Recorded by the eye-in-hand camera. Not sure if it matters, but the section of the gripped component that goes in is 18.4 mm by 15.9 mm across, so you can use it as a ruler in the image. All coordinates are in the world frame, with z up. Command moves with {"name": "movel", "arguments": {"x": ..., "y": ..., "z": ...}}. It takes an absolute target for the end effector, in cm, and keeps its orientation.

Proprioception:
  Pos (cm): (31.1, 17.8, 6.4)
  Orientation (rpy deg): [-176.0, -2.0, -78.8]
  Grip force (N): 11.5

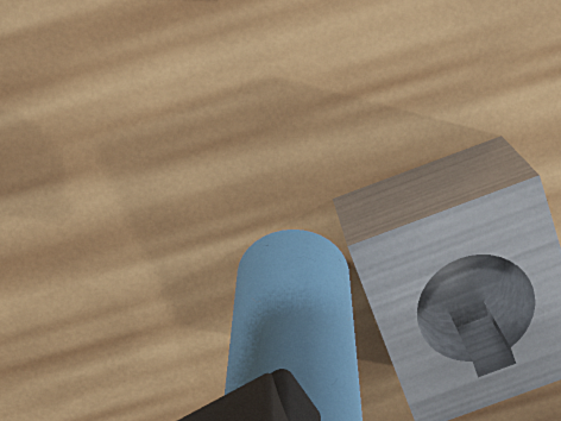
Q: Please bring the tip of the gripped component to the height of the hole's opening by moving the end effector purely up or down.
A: {"name": "movel", "arguments": {"x": 31.1, "y": 17.8, "z": 6.3}}
